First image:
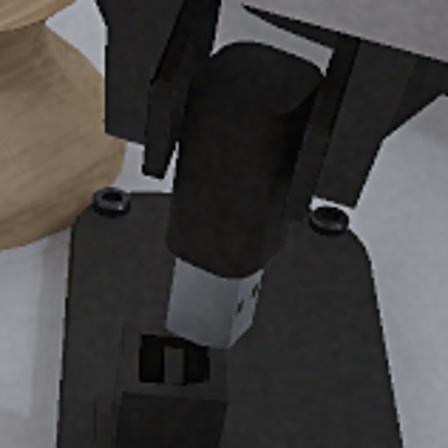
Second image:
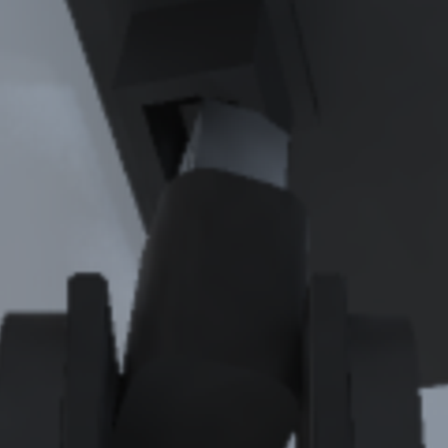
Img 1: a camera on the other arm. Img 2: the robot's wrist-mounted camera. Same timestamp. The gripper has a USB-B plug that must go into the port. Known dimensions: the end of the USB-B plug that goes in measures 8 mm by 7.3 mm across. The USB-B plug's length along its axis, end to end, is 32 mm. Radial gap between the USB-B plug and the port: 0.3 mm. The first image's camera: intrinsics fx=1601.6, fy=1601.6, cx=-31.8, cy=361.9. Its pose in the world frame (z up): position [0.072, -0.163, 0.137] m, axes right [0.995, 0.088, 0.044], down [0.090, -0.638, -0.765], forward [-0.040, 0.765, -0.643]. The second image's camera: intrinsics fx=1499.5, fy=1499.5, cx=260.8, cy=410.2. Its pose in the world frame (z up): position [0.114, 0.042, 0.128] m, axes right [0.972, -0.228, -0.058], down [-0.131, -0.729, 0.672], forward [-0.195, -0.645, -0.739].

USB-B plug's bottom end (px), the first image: (210, 325)
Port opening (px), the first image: (174, 360)
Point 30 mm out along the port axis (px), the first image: (211, 135)
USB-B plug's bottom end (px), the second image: (234, 148)
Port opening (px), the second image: (201, 142)
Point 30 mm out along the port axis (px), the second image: (163, 378)
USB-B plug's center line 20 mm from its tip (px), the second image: (216, 310)
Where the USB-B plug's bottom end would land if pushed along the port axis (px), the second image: (238, 119)
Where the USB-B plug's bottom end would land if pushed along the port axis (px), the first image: (205, 355)
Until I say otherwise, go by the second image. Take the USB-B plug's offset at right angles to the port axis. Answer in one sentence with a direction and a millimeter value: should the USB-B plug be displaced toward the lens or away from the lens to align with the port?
It should be displaced 3 mm away from the lens.
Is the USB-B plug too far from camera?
No
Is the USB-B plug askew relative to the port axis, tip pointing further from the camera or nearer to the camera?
Nearer
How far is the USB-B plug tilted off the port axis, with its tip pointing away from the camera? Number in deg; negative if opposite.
-2
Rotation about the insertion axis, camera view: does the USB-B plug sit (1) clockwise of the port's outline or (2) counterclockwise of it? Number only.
1
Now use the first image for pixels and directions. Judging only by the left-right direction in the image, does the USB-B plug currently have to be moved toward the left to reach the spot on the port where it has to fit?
Yes
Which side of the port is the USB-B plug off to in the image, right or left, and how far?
Right, 3 mm
